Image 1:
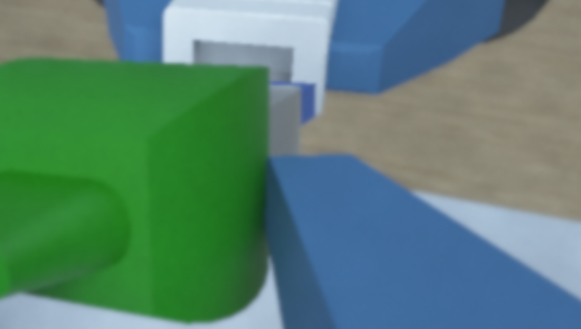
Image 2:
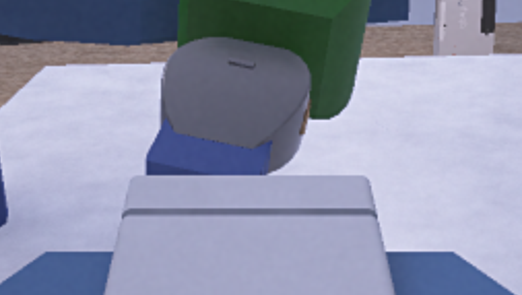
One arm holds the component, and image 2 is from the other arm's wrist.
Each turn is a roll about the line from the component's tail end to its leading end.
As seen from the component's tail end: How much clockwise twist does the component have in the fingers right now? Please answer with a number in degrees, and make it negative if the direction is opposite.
-1
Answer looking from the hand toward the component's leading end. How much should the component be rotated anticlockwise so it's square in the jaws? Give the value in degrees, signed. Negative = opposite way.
-1
